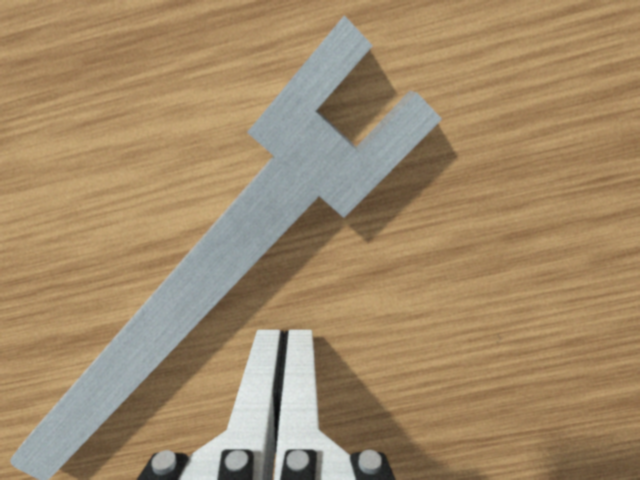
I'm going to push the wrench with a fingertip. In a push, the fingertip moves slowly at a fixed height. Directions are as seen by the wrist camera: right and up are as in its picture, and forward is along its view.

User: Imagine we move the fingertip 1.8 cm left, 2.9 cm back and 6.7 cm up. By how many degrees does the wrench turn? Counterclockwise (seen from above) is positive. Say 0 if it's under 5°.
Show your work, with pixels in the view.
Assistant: The push goes from (285, 358) to (206, 135).
In the view, it goes mostly up.
The center of mass is at (193, 287).
The push's line passes right of the center of mass.
Pushing up, right of the center of mass, turns it counterclockwise.
Answer: 22

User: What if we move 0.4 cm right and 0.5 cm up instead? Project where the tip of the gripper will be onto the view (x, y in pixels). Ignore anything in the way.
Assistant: (296, 344)

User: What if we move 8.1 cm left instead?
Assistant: (40, 358)
